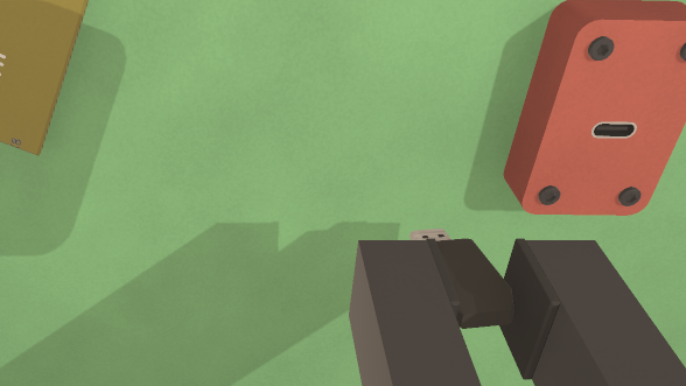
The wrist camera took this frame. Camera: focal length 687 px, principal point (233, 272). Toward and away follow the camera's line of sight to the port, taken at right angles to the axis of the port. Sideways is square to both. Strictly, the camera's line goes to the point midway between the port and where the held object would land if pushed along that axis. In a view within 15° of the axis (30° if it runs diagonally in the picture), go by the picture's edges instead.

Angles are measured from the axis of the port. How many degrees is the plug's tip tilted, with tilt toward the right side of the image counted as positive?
-7.6°
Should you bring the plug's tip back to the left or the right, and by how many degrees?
The right, 7.6°
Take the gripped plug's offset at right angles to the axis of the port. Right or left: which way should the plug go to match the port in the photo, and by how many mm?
Right, 43.5 mm
